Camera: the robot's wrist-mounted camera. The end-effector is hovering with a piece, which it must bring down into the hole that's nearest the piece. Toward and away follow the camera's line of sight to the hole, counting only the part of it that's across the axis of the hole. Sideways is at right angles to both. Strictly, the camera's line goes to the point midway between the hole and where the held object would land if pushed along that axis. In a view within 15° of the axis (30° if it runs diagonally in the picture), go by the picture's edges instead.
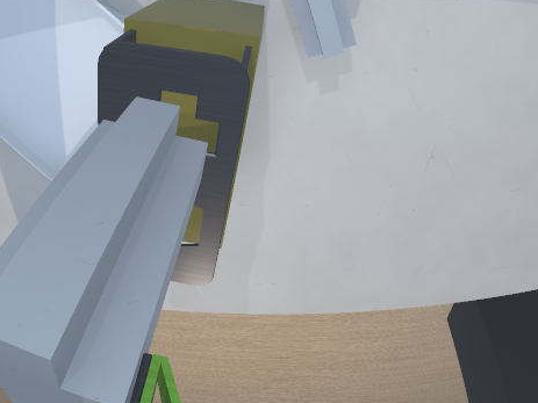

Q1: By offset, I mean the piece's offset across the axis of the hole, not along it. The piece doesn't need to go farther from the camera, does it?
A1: Yes, it does.

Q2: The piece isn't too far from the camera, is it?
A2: No, it isn't.

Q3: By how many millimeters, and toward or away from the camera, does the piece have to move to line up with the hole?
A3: 13.3 mm away from the camera.

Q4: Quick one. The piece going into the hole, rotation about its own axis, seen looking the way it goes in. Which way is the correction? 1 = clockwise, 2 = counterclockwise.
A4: 2
